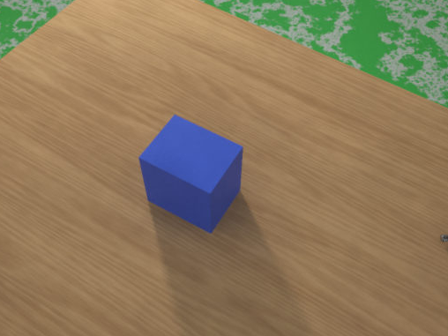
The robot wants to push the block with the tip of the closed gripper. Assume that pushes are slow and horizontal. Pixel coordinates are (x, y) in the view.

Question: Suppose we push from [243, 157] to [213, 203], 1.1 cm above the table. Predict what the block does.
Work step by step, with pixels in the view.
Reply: In the view, it goes mostly down.
The center of mass is at [193, 174]. Projected to the push's height, it's at [194, 188].
The push's line passes right of the center of mass.
Pushing down, right of the center of mass, turns it clockwise.
Answer: It slides, and turns clockwise by about 45° (seen from above).
